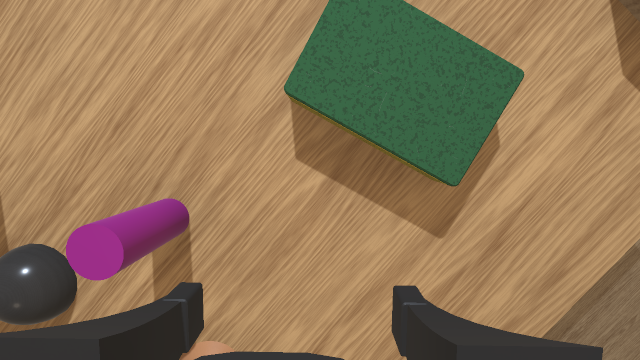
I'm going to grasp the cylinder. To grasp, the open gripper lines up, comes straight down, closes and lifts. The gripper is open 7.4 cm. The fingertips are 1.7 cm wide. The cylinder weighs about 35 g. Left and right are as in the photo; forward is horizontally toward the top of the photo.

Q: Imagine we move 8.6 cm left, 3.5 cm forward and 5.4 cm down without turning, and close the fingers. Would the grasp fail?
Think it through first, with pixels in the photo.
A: Open fingertips: (83, 196) and (216, 198)
Their height above the table: 3.7 cm
Way in: clear.
The fingers overlap it by 3.4 cm from their tips.
They only catch its edge, so the first finger pushes it aside.
Answer: Yes.
